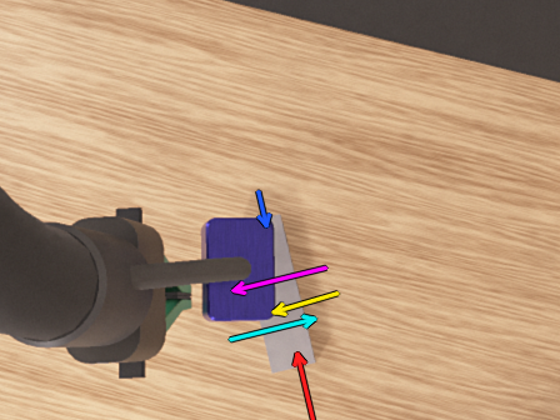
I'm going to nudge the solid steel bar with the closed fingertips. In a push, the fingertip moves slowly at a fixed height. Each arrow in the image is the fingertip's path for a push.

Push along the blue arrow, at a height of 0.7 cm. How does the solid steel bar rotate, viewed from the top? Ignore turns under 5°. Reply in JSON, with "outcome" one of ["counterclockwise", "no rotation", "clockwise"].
{"outcome": "no rotation"}
